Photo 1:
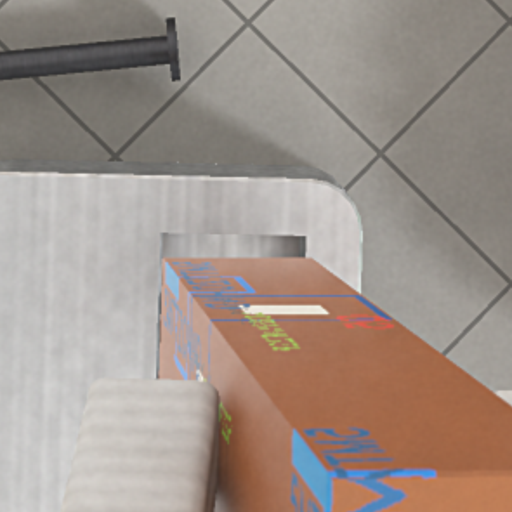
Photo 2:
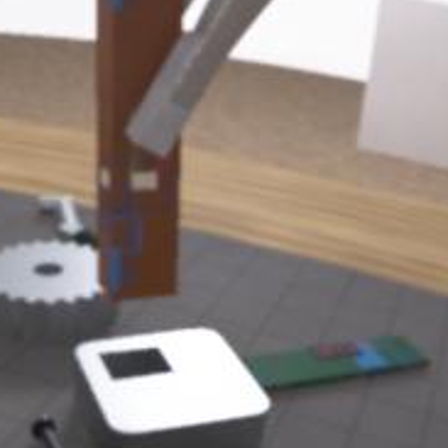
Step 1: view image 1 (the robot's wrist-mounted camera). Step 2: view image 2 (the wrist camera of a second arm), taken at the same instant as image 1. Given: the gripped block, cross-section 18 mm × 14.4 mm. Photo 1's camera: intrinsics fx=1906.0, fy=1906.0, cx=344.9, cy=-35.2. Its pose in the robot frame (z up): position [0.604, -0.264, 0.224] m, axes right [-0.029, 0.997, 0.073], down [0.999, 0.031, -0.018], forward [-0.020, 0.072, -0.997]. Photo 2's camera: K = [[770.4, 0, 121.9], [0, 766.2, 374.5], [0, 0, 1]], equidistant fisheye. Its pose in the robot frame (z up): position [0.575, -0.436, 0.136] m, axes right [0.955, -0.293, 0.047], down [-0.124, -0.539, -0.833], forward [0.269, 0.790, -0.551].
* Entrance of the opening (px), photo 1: (230, 324)
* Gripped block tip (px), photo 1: (234, 352)
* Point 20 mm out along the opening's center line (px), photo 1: (233, 359)
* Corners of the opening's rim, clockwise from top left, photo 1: (160, 232), (306, 235), (301, 415), (154, 413)
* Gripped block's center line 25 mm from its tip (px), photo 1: (275, 405)
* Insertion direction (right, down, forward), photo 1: [-0.07, 0.02, 1.00]
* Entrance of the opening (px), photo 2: (136, 362)
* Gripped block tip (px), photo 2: (136, 289)
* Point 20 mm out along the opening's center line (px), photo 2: (140, 301)
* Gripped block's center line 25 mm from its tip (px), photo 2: (137, 200)
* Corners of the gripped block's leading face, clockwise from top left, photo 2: (97, 284), (158, 278), (176, 295), (112, 302)
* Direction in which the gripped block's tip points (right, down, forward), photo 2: [0.00, 0.89, 0.45]
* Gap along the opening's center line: 23.8 mm
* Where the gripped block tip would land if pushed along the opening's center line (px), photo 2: (131, 363)
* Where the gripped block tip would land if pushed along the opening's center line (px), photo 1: (231, 311)
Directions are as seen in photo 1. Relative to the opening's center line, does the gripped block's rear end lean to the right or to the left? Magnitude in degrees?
Right, 7 degrees
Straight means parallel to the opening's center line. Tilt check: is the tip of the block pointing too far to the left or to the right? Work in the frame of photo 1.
left
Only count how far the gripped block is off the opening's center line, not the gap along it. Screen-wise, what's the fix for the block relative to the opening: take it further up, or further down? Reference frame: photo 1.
Take it further down on the screen.
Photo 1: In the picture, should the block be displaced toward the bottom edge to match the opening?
Yes
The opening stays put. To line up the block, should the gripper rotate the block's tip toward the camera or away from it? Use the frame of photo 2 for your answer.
Rotate the tip 6° away from the camera.
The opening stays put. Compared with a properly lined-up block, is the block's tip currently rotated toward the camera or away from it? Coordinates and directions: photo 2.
The tip is rotated 6° toward the camera.
